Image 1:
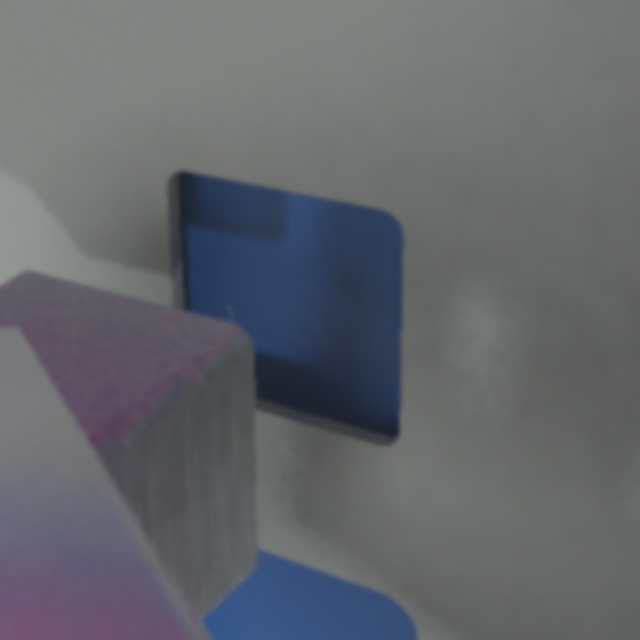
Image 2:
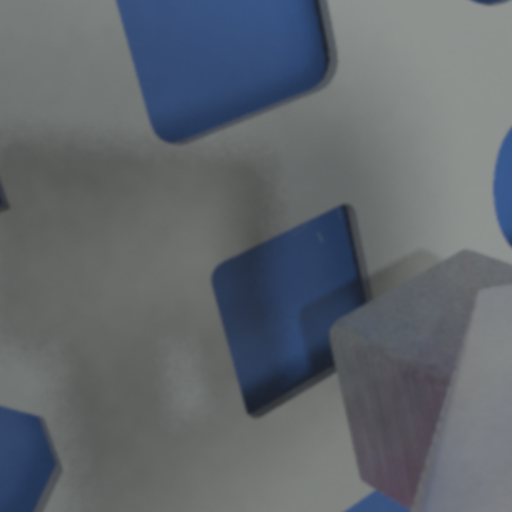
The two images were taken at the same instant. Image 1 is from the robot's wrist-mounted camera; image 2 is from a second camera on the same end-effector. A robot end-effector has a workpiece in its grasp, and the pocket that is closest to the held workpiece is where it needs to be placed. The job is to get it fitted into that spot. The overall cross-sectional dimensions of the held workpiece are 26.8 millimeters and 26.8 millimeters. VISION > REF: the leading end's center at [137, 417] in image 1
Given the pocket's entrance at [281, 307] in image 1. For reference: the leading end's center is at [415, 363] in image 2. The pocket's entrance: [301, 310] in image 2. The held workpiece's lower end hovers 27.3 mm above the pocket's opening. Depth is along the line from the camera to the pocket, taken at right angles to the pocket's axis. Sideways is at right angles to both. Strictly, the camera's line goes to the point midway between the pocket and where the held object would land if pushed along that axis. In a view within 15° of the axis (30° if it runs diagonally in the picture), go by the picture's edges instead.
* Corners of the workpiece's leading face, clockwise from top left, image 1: [22, 270], [251, 330], [256, 570], [40, 490]
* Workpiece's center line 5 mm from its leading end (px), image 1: [107, 440]
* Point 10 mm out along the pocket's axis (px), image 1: [231, 346]
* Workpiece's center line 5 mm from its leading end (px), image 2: [439, 374]
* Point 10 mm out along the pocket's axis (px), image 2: [340, 327]
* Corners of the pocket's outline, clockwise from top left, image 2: [207, 269], [353, 198], [382, 345], [249, 424]
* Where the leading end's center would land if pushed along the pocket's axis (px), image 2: [302, 312]
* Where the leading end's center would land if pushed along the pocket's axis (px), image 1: [281, 303]
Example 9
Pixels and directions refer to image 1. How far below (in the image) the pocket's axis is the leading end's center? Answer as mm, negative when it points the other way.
0
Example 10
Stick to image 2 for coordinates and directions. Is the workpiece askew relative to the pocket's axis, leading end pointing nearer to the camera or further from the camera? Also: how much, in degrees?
1° nearer
